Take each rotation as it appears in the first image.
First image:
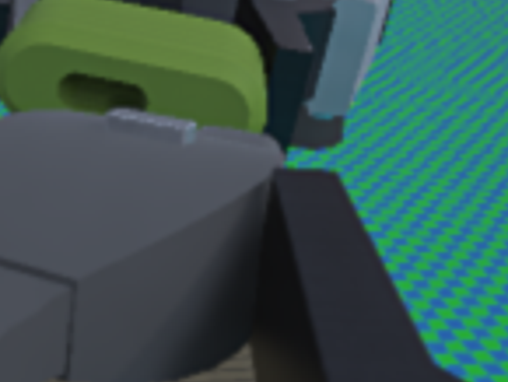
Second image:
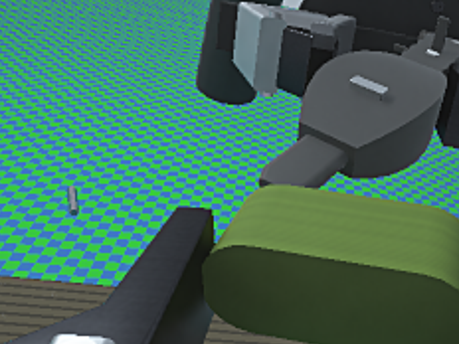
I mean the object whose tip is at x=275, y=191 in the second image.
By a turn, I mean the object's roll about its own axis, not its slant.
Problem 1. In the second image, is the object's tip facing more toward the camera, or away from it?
toward
